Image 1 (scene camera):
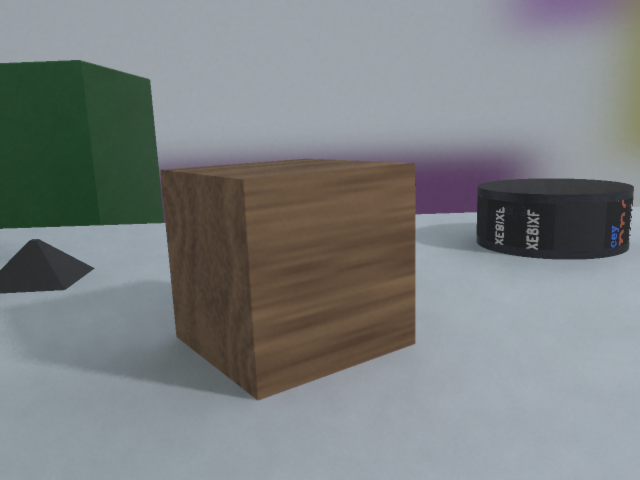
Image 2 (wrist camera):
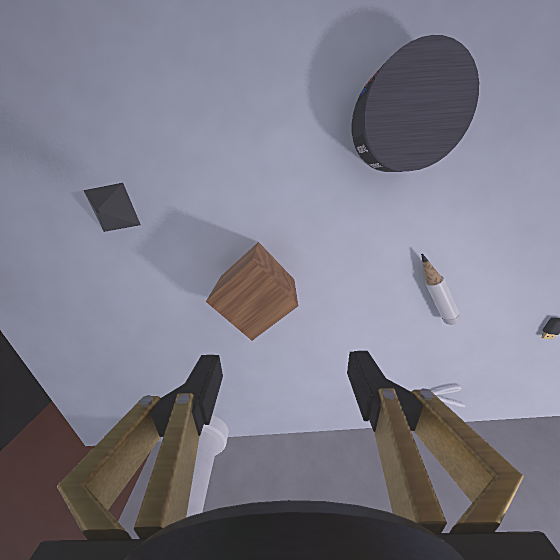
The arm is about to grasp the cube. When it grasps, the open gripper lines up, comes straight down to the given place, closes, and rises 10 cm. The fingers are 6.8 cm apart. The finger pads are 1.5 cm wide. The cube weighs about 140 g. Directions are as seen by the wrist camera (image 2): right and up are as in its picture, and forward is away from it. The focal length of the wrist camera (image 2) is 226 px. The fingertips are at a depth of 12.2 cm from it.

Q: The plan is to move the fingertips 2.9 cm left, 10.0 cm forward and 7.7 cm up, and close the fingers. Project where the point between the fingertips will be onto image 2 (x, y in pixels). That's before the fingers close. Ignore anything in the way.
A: (252, 247)

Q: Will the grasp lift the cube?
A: No.

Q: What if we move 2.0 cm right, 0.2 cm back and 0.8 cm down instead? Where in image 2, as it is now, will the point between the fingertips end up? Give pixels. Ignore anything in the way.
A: (322, 379)

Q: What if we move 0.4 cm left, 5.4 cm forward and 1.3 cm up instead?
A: (278, 321)

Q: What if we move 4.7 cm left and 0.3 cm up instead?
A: (196, 357)

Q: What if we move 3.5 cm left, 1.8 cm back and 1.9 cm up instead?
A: (208, 336)
